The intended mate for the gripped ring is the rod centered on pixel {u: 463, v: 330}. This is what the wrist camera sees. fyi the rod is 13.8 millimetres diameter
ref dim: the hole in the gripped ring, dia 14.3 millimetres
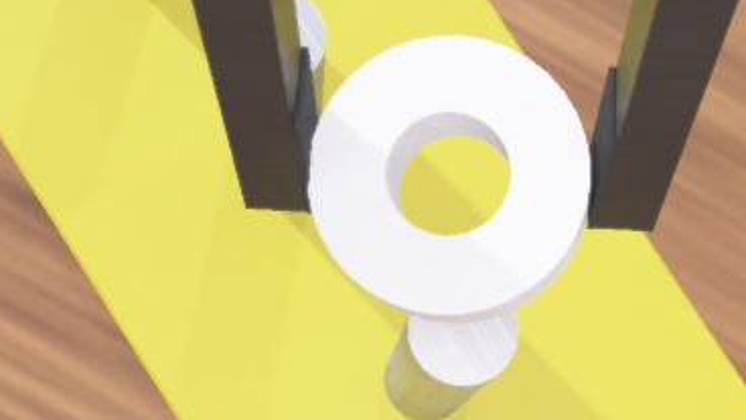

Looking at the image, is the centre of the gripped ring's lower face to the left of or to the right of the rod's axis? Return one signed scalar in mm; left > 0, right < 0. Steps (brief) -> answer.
Lower end at (457, 192), rod at (463, 330)
Gap along the axis ≈ 6.6 mm
Pushed straight on, it lands at (451, 206)
Its miss has a component of 13.3 px left
Scale that way ≈ 7.96 px/mm
Offset = 13.3 / 7.96 = 1.7 mm
So: 1.7
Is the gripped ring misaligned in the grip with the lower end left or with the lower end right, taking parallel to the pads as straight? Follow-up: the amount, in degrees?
Right, 6°
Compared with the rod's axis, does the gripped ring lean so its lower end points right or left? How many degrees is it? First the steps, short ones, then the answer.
Lower end at (457, 192)
10 mm back along its center line: (450, 176)
If it were straight, that would be at (468, 170)
The difference has a component of 17.7 px left
At about 8.74 px/mm, that's 17.7 / 8.74 = 2.0 mm
Its top leans asin(2.0 / 10) = 12° that way, so its lower end points right
So: Right, 12°
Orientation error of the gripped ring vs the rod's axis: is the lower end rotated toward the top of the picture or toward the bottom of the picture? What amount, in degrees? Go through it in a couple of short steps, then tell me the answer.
Lower end at (457, 192)
10 mm back along its center line: (450, 176)
If it were straight, that would be at (468, 170)
The difference has a component of 6.7 px toward the bottom of the picture
At about 8.47 px/mm, that's 6.7 / 8.47 = 0.8 mm
Its top leans asin(0.8 / 10) = 5° that way, so its lower end points toward the top of the picture
So: Up, 5°
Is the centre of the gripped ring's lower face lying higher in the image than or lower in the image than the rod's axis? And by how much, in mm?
Higher, 15.8 mm
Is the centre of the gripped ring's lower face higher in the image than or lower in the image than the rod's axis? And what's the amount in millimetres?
Higher, 15.8 mm
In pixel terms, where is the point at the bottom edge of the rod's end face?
(463, 385)
